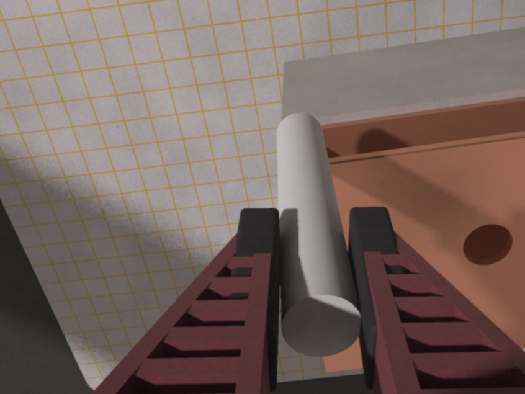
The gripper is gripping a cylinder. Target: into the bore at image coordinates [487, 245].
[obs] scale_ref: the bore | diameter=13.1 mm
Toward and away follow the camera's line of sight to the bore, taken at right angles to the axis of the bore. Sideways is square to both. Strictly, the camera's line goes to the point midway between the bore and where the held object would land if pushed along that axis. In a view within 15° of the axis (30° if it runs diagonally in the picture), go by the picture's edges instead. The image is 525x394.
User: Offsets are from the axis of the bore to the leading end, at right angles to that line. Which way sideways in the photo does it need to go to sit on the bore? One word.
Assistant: right

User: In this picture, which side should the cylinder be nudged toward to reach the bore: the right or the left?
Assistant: It should be nudged toward the right.

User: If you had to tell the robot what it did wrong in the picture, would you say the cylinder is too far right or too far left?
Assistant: I'd say it's too far left.

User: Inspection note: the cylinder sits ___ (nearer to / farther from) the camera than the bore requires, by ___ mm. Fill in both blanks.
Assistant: Nearer to, 47.8 mm

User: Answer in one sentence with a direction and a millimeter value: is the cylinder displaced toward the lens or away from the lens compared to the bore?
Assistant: It is displaced 47.8 mm toward the lens.

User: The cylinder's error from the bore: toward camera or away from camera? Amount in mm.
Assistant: Toward camera, 47.8 mm.

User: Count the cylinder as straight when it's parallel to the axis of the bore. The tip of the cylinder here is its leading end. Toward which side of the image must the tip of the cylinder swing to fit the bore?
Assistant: Right
